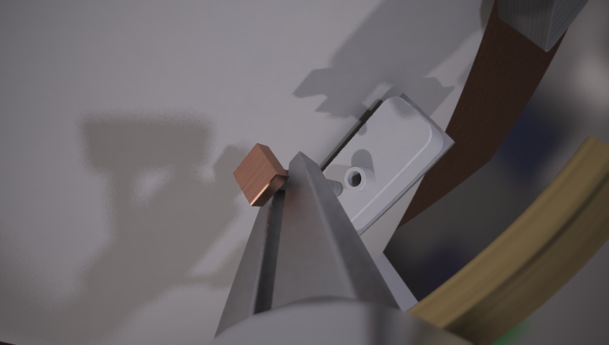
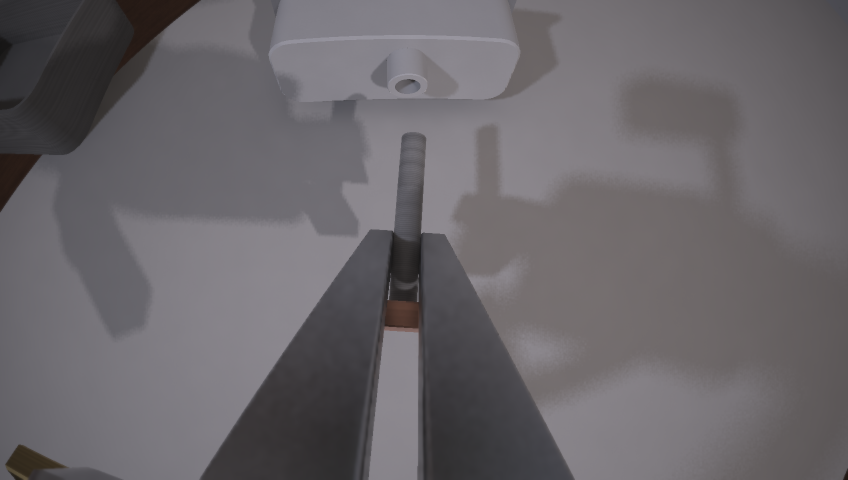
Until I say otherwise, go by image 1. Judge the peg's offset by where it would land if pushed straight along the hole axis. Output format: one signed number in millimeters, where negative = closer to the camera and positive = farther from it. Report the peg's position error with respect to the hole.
-6.3
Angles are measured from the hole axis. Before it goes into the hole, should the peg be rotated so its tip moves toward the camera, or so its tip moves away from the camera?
It should be rotated so its tip moves toward the camera.
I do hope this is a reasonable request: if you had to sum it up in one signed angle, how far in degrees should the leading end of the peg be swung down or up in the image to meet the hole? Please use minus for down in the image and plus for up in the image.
+3°
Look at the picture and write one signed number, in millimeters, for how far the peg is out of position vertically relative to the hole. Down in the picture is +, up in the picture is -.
+6.8 mm
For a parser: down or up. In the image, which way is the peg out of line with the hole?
down
